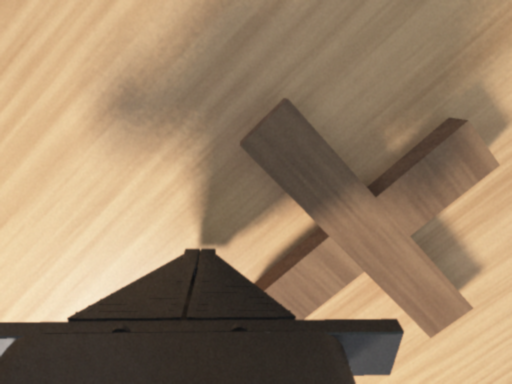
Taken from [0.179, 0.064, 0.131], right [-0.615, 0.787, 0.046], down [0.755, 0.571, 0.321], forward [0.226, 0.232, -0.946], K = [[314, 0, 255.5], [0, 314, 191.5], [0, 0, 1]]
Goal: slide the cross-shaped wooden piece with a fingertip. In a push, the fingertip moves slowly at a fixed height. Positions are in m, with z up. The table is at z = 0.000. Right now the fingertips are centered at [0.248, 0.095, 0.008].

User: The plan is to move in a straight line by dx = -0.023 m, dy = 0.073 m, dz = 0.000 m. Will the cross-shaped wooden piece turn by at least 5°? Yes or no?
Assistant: Yes

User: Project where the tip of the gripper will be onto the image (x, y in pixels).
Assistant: [353, 305]

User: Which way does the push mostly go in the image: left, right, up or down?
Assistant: right
